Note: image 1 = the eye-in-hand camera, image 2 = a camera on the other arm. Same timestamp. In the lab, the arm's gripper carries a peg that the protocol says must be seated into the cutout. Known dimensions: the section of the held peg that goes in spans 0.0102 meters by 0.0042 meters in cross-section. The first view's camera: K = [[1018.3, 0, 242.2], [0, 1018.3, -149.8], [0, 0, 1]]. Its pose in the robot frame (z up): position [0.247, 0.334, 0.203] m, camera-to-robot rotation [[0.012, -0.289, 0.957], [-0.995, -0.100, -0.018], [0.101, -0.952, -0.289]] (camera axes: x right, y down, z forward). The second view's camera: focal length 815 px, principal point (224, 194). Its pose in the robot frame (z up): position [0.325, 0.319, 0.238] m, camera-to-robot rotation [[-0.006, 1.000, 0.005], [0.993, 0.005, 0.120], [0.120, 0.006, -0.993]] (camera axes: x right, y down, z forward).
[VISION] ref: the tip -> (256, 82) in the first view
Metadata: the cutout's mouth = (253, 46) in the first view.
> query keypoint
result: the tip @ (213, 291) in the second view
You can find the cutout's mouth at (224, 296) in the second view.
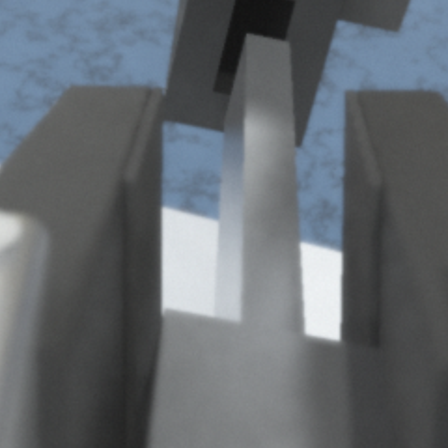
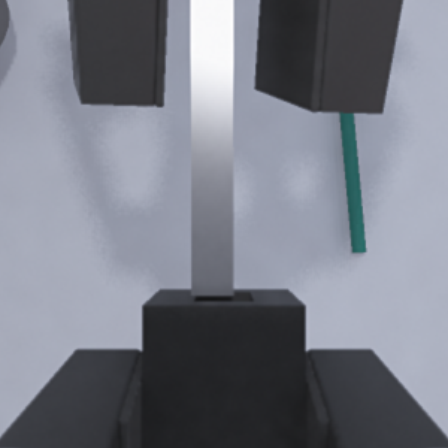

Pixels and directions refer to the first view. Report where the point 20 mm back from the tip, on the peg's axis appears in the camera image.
(255, 222)
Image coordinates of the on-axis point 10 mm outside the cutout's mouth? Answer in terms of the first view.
(252, 106)
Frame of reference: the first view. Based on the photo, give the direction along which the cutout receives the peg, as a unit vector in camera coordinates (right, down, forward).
[0.02, -0.34, 0.94]
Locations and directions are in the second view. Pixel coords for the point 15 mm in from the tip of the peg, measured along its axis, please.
(212, 150)
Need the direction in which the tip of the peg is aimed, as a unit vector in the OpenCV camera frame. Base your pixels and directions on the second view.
[0.00, 1.00, -0.05]
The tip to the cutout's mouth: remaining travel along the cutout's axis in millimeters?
0.2 mm
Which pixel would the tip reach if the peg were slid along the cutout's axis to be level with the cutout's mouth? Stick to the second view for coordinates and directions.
(213, 293)
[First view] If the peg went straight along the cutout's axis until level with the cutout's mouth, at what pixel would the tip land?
(256, 81)
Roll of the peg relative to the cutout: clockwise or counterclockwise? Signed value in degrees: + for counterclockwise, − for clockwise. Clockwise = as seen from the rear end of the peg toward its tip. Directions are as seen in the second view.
0
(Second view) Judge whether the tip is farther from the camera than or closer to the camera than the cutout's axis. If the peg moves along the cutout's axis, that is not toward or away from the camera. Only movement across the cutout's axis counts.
farther
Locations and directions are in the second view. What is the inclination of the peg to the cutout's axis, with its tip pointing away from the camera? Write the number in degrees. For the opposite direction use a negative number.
0
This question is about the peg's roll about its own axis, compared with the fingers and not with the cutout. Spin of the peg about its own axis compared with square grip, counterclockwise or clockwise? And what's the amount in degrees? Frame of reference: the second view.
12 deg clockwise
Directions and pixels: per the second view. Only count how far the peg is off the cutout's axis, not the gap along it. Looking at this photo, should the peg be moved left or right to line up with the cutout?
It should be moved right.
